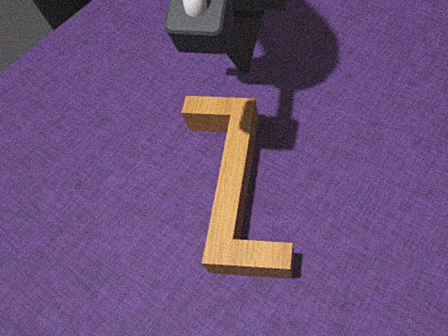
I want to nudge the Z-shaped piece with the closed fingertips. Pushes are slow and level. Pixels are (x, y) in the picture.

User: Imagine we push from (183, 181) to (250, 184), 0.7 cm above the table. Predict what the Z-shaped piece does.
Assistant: It slides along with almost no turn.
